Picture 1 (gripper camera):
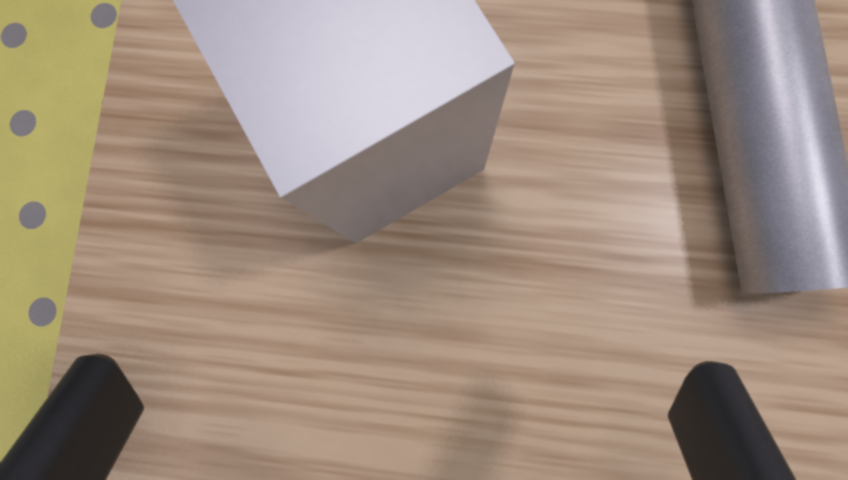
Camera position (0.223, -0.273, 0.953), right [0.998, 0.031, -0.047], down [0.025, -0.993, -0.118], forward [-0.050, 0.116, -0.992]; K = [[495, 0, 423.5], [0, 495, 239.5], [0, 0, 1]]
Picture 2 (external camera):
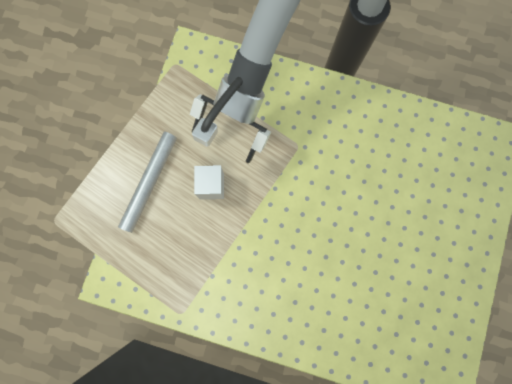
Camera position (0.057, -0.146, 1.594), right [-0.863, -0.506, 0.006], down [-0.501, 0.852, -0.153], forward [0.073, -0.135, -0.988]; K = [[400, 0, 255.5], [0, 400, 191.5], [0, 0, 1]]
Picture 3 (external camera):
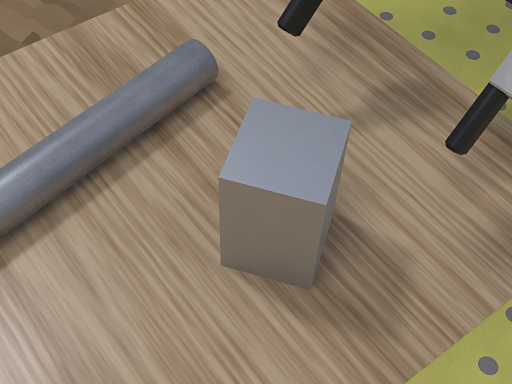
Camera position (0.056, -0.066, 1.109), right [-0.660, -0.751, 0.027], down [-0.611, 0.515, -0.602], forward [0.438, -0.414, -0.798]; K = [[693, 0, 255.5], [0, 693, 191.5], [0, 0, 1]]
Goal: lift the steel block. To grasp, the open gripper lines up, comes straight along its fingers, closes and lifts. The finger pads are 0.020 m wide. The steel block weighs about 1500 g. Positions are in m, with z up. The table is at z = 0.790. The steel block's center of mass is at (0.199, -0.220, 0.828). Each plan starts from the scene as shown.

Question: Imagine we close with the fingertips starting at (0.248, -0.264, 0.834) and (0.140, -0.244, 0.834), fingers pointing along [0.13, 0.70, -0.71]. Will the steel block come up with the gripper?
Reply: No.

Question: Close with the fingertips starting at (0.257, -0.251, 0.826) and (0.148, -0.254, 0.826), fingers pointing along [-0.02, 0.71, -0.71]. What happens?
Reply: It slips out as the fingers close.

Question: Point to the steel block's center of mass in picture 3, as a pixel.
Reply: (282, 196)

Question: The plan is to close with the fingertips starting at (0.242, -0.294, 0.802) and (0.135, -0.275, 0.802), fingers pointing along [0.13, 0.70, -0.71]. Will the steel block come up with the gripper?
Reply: No

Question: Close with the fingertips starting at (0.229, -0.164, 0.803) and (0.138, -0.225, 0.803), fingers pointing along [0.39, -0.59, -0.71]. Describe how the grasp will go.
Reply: It slips out as the fingers close.
